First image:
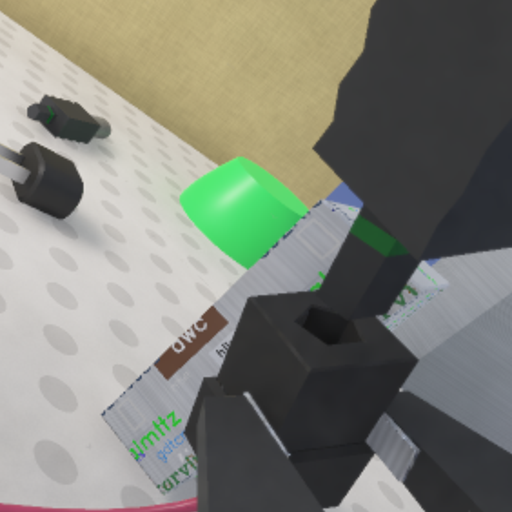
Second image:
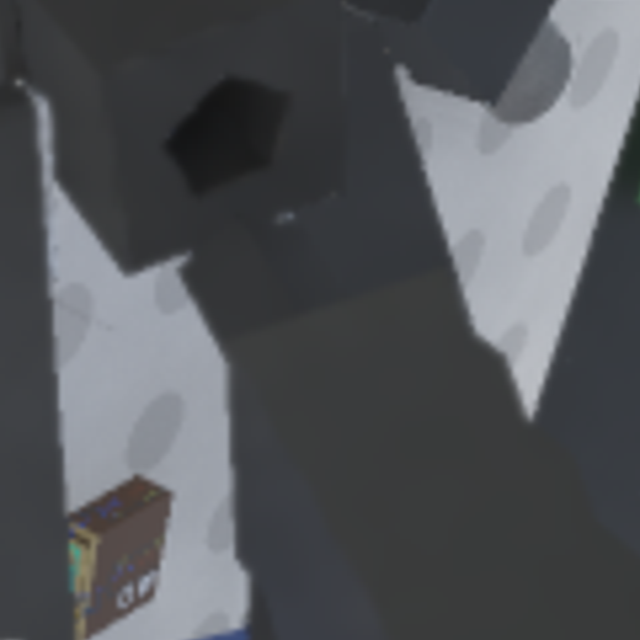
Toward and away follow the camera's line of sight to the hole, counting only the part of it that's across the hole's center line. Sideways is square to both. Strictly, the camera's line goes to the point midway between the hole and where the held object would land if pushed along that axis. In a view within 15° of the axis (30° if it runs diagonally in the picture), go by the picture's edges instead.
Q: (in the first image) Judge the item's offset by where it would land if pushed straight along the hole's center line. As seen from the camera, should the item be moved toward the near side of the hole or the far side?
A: far
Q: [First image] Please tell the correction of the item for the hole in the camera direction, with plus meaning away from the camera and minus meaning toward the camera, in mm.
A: +5.4 mm
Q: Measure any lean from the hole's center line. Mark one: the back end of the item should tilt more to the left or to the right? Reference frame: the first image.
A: left
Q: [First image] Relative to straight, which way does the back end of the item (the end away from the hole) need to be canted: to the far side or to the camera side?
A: Far side
